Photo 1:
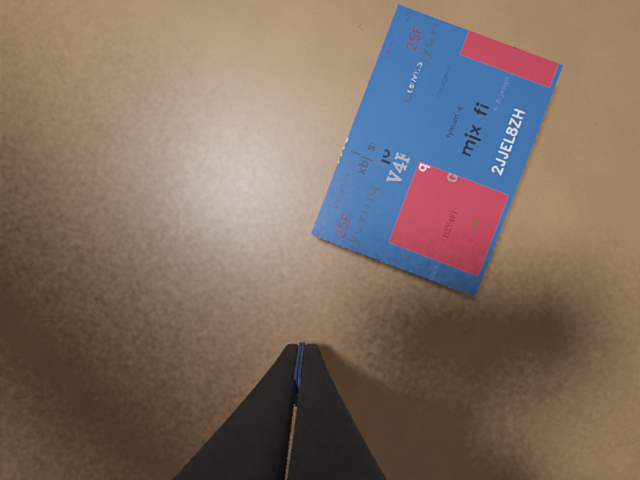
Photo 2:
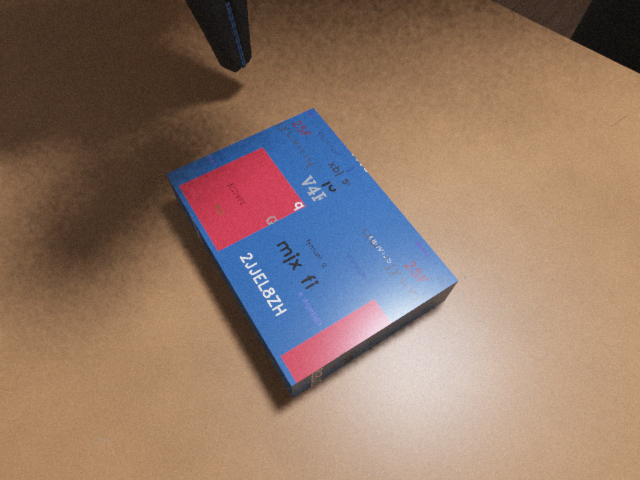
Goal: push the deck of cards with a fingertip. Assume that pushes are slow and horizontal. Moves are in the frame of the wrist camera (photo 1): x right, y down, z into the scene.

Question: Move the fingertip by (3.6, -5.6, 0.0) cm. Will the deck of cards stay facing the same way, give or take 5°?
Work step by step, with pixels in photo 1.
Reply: The push goes from (302, 354) to (394, 213).
In photo 1, it goes mostly up.
The center of mass is at (430, 155). Projected to the push's height, it's at (433, 152).
The push's line passes through the center of mass.
Pushing up, through the center of mass, slides it with almost no turn.
Answer: Yes
